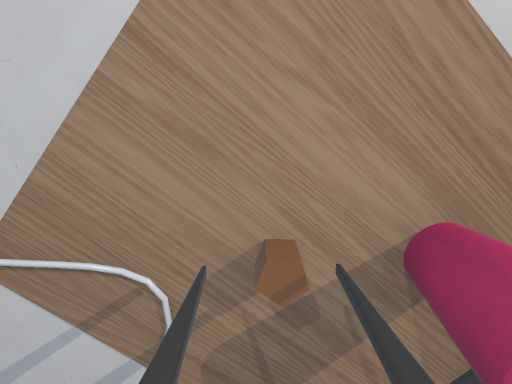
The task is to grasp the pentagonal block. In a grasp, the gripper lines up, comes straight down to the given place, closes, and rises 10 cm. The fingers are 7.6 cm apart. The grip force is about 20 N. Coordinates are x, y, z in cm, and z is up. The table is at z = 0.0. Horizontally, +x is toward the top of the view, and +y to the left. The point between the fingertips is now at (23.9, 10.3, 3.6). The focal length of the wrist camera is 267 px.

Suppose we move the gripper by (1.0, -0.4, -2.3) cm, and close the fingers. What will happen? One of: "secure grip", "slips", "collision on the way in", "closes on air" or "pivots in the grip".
closes on air

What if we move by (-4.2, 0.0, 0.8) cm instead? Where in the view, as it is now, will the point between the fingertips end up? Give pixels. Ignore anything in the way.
(270, 336)

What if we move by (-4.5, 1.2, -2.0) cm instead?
(251, 307)

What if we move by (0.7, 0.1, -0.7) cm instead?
(268, 252)
